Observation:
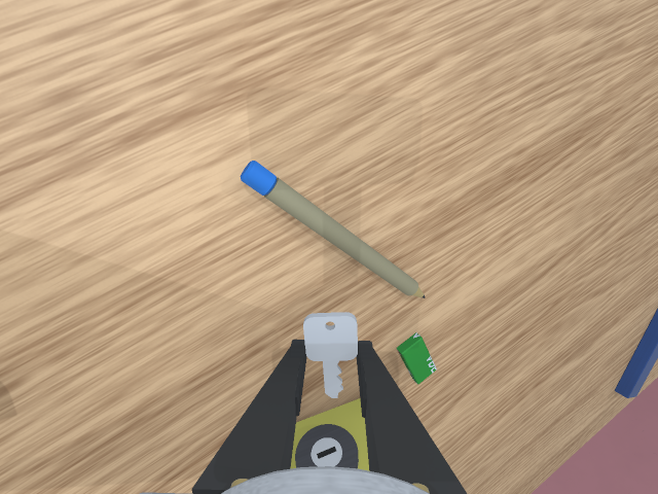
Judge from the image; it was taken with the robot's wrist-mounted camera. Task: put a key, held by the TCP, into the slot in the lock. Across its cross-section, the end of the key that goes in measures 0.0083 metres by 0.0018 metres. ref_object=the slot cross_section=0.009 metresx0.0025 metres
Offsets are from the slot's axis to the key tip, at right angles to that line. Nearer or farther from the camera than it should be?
farther
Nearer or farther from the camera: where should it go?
nearer
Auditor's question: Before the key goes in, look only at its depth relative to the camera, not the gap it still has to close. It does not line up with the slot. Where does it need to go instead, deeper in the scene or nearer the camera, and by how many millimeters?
Nearer the camera, 5.8 mm
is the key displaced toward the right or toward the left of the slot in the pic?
toward the right
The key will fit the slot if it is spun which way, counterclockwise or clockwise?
counterclockwise
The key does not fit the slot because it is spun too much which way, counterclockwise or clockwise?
clockwise
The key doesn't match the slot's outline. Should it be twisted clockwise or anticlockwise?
anticlockwise
